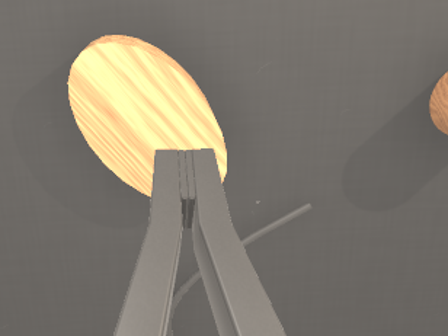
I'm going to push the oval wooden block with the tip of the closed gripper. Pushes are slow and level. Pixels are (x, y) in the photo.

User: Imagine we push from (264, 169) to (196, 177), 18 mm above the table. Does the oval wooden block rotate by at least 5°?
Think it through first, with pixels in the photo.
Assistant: In the photo, it goes mostly left.
The center of mass is at (150, 119).
The push's line passes below the center of mass.
Pushing left, below the center of mass, turns it clockwise.
Answer: Yes
